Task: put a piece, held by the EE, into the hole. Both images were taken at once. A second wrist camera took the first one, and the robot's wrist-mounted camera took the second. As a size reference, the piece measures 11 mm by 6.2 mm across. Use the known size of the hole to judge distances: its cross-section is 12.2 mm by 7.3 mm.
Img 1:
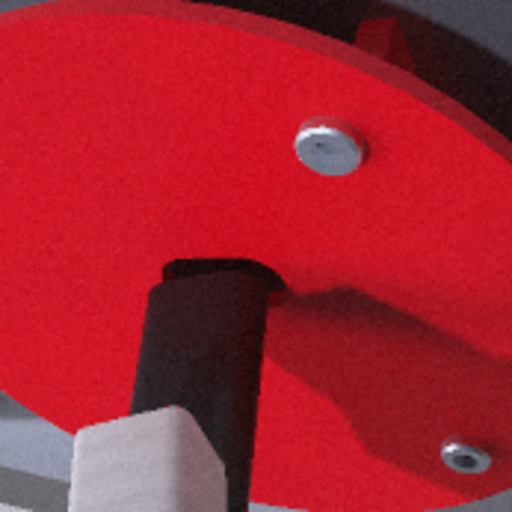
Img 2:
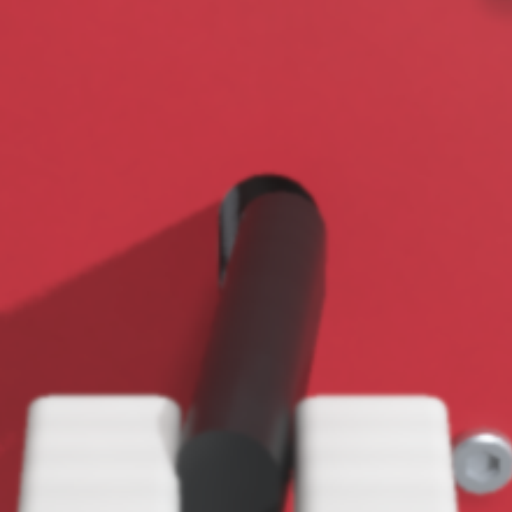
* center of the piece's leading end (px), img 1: [207, 296]
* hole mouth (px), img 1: [223, 284]
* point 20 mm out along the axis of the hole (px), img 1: [151, 478]
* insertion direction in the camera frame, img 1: [0.30, -0.72, 0.63]
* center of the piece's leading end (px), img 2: [282, 261]
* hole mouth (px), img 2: [268, 255]
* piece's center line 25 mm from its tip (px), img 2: [232, 481]
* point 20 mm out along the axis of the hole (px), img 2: [260, 377]
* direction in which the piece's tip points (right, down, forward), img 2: [0.14, -0.65, 0.74]
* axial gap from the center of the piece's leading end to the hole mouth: 2.1 mm
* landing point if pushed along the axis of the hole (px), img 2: [283, 250]
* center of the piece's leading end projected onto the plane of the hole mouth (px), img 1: [215, 277]
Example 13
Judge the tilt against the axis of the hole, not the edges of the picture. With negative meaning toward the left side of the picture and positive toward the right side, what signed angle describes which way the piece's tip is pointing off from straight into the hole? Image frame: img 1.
-11°
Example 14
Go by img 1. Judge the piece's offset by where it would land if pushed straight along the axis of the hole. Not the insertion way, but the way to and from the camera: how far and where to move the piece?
0.6 mm farther from the camera
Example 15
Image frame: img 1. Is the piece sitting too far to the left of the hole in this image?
Yes
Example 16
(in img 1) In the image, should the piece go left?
No
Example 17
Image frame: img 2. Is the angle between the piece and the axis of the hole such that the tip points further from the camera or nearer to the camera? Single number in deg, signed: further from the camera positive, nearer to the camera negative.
-10
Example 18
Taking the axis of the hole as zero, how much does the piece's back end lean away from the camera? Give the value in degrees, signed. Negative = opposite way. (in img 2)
10
